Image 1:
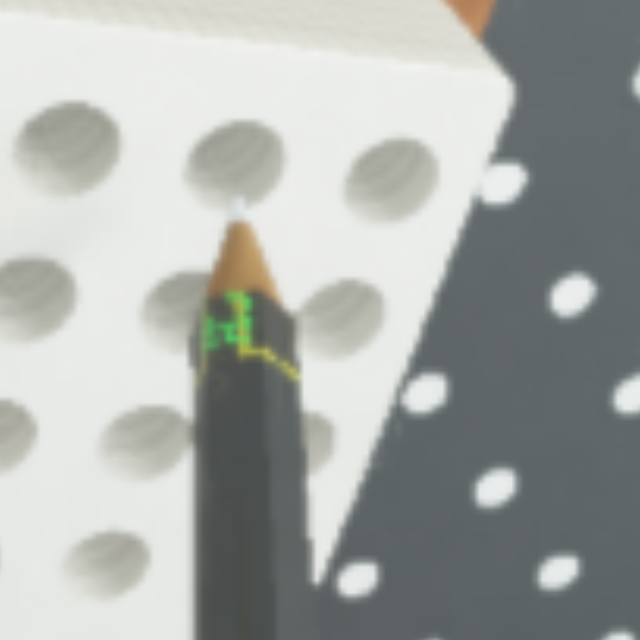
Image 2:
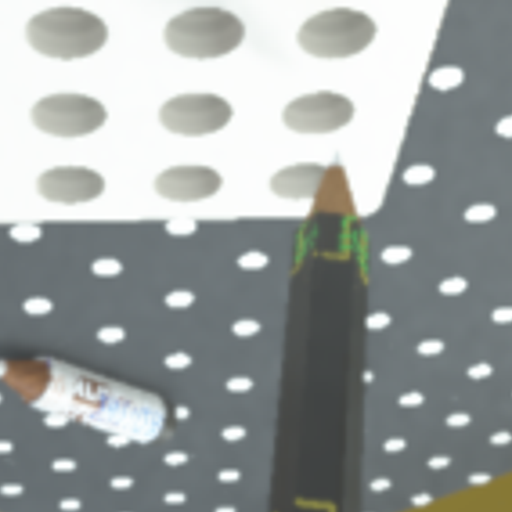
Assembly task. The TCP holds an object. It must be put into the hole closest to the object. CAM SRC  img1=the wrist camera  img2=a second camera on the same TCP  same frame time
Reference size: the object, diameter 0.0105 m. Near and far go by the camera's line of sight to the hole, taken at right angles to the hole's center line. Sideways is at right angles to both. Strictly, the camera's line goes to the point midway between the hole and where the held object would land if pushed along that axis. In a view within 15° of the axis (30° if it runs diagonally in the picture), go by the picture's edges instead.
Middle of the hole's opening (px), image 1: (235, 167)
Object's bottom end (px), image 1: (238, 202)
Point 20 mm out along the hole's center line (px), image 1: (293, 275)
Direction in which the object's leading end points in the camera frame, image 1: [-0.02, -0.64, 0.77]
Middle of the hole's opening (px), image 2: (318, 113)
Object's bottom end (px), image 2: (337, 152)
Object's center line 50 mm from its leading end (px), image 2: (319, 432)
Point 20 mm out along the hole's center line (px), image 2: (333, 224)
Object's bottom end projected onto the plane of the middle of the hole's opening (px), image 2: (329, 102)
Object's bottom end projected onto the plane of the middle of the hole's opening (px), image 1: (212, 154)
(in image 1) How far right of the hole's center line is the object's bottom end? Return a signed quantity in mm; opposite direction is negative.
-1
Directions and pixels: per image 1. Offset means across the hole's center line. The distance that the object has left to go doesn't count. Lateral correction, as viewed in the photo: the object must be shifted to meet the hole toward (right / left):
Right
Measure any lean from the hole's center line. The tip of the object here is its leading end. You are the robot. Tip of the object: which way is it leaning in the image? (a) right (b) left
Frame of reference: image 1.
a
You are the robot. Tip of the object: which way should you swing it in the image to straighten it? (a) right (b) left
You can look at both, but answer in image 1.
b
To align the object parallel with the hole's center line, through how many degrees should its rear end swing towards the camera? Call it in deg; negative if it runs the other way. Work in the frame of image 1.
0
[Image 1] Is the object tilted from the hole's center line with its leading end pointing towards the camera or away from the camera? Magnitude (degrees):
0 deg
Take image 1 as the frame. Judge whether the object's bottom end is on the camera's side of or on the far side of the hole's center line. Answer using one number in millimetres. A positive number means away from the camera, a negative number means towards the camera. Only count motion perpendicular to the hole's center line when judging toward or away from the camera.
-3
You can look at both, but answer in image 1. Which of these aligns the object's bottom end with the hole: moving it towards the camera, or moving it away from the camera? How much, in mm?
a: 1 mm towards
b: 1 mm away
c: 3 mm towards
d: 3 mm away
d
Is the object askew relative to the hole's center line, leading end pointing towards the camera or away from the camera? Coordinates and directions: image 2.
Away
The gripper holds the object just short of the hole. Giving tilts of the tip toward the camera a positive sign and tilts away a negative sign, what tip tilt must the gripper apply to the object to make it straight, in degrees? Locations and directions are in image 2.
+15°
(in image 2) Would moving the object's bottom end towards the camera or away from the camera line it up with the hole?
Away
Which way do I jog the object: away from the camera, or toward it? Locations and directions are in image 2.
away
